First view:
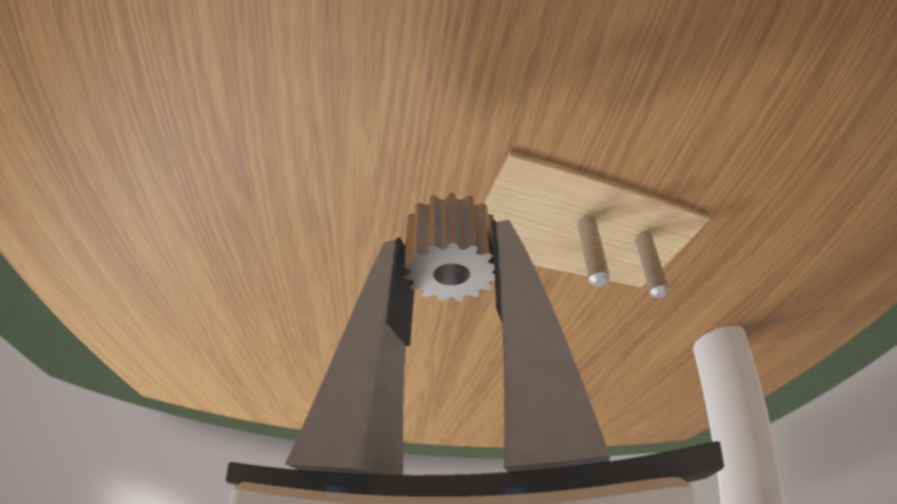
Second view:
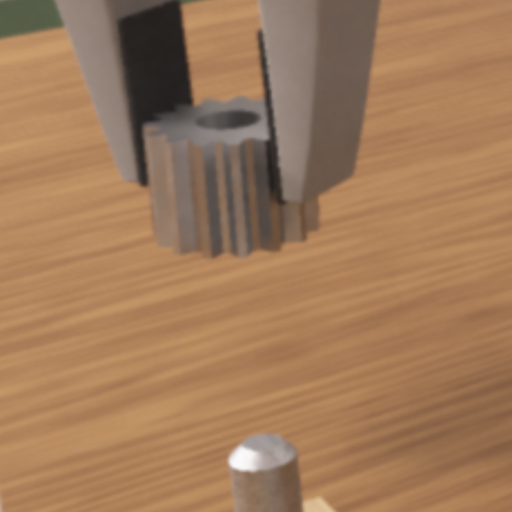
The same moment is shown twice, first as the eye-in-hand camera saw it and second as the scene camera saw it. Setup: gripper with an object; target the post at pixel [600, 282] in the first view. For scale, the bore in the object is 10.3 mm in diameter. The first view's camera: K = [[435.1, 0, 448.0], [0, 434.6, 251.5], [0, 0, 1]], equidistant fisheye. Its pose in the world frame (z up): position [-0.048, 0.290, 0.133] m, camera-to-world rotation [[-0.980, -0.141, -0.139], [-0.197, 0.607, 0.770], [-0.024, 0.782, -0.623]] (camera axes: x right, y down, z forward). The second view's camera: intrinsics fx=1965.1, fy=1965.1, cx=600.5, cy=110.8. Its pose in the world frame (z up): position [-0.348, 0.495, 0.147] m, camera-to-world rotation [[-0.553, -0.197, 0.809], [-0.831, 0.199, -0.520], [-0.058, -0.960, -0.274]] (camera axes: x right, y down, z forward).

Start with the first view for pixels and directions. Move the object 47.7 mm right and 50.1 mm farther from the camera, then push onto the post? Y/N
No. Swing the object's back end 2° left, pivoting on its leading end. Then make that move, and slide it straight on.
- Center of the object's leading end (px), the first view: (450, 225)
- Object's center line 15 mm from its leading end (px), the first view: (451, 265)
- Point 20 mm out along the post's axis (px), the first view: (609, 327)
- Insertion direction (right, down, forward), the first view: [0.02, -0.78, 0.62]
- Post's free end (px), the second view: (261, 442)
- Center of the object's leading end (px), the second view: (237, 229)
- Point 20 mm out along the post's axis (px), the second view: (244, 296)
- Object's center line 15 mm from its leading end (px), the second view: (230, 140)
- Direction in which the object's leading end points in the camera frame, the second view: [0.02, 0.96, 0.29]
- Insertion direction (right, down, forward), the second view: [0.06, 0.96, 0.27]
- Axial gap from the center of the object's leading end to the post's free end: 5.9 mm
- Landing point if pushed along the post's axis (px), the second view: (241, 263)
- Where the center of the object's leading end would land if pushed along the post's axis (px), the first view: (450, 210)
